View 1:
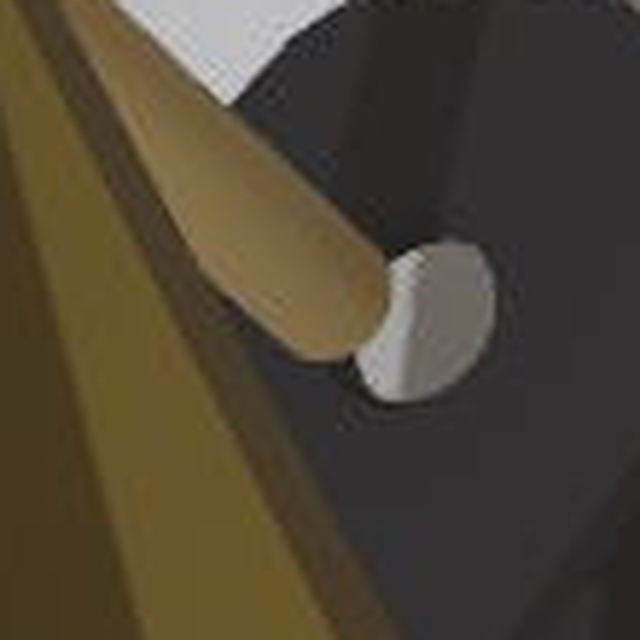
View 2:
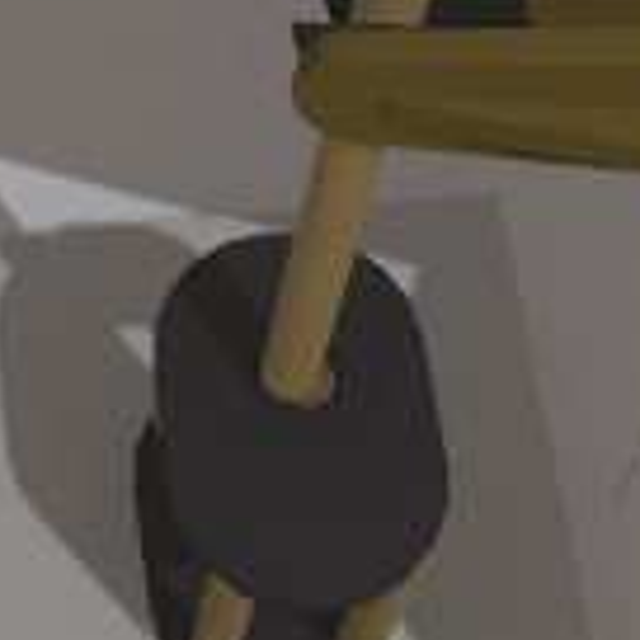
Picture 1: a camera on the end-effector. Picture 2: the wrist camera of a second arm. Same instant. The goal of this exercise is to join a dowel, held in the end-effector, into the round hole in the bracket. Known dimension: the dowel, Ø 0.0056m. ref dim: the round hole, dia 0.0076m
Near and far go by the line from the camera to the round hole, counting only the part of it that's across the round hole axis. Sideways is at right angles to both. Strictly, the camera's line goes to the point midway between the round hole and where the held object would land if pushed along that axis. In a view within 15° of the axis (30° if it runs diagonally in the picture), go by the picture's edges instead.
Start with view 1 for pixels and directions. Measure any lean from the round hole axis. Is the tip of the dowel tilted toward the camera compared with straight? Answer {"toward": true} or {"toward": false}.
{"toward": false}
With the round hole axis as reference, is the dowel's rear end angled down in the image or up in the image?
up
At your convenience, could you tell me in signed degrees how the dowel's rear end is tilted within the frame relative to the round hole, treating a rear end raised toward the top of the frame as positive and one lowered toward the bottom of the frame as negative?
+5°
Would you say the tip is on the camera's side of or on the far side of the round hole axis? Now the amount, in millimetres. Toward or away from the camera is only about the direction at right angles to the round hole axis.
far side, 1.7 mm
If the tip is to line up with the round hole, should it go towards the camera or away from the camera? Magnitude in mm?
towards, 1.7 mm
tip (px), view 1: (336, 302)
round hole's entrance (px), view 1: (407, 308)
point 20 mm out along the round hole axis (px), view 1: (141, 124)
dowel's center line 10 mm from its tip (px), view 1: (224, 199)
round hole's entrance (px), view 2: (299, 371)
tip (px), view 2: (288, 377)
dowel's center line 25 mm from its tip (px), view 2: (328, 230)
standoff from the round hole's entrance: 2.0 mm
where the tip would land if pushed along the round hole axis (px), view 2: (285, 386)
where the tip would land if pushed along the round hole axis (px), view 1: (361, 318)
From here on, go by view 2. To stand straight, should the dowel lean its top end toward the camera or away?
toward
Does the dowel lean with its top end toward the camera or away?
away
